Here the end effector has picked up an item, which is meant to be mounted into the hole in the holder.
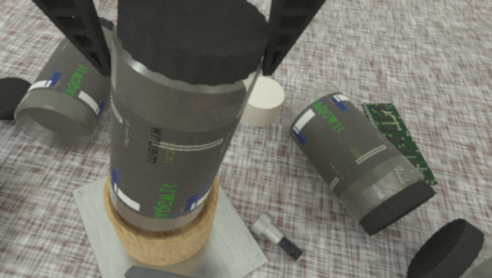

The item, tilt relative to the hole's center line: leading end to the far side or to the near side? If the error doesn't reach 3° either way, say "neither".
near side

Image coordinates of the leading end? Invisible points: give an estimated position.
(159, 187)

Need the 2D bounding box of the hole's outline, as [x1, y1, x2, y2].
[111, 147, 210, 236]

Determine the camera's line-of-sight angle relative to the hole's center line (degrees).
28

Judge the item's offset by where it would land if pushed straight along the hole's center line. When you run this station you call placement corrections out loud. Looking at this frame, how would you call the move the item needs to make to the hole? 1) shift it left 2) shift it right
2

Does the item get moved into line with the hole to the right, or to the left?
right

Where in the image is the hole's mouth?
(162, 187)

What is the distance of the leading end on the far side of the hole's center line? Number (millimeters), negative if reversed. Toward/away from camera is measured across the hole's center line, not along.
-5.8

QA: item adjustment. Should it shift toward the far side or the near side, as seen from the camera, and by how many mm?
Far side, 5.8 mm

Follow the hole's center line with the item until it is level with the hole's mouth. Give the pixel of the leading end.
(160, 195)

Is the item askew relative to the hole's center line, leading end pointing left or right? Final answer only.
left

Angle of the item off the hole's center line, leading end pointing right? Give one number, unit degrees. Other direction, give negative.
-10

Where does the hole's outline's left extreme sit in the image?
(111, 195)

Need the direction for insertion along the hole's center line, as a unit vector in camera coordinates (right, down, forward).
[-0.08, 0.61, 0.79]
